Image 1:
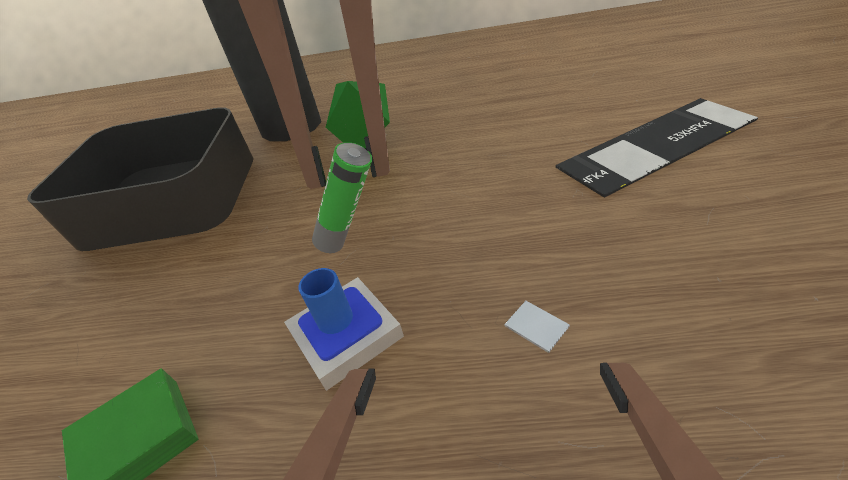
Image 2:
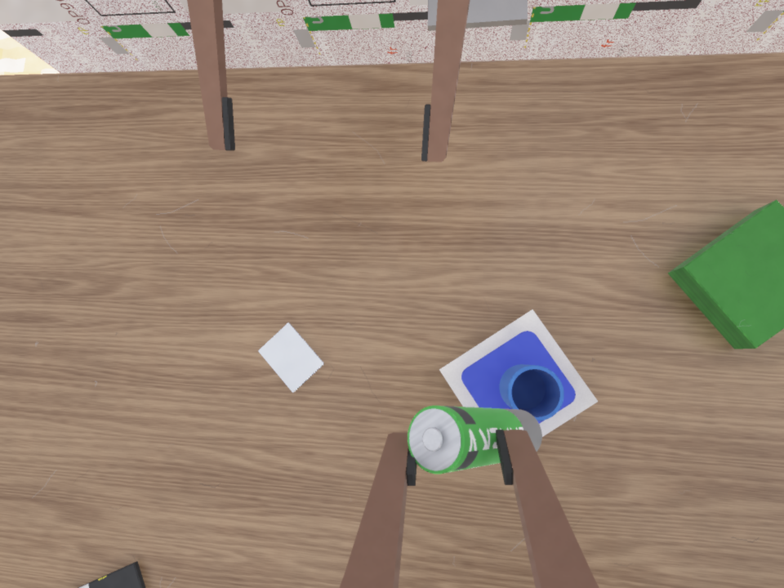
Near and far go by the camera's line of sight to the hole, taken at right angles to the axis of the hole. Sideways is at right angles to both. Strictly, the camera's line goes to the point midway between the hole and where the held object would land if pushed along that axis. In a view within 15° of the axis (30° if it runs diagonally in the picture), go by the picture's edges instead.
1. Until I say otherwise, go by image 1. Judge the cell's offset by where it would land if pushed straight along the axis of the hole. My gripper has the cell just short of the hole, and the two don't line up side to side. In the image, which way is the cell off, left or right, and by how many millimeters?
Right, 15 mm

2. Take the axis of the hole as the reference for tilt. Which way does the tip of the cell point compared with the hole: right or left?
Left

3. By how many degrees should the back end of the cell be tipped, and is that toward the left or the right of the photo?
23.5°, toward the left.

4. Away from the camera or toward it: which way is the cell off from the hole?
away

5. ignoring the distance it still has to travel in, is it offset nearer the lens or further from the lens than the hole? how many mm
further from the lens, 10 mm

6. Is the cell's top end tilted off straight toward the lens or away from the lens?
Toward the lens, 17.1 degrees.
